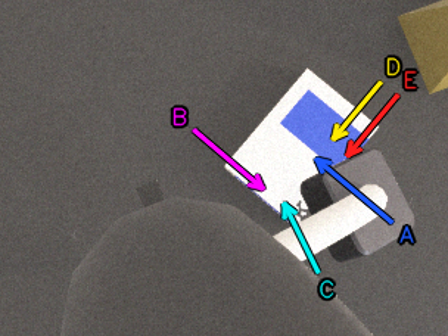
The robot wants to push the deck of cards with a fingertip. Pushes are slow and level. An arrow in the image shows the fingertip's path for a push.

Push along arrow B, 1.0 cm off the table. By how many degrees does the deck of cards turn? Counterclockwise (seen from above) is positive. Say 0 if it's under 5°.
32
